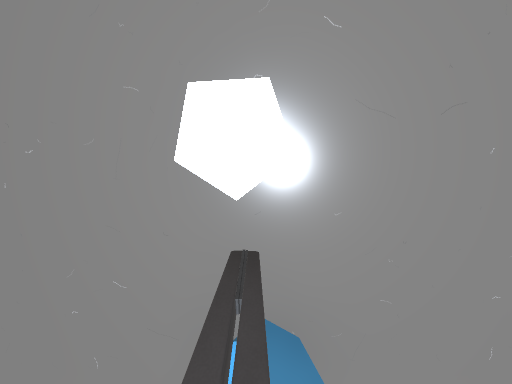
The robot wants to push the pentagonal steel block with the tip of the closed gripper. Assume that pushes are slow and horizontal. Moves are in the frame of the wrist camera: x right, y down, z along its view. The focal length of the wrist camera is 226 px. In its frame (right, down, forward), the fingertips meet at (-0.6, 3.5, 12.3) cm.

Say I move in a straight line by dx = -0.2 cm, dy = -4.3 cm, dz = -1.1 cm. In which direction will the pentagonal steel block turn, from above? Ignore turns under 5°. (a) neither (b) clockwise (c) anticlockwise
a
